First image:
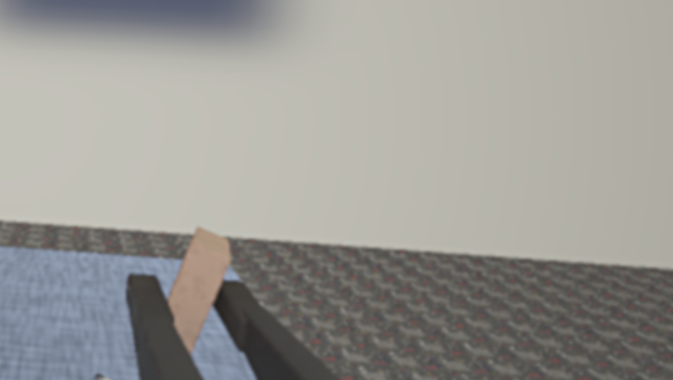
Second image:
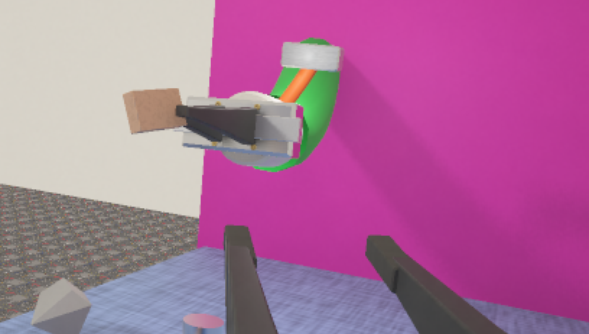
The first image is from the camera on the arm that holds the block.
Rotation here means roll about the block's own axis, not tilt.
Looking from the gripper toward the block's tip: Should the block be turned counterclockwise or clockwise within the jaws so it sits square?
counterclockwise

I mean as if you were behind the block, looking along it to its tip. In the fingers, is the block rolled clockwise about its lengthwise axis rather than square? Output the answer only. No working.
yes
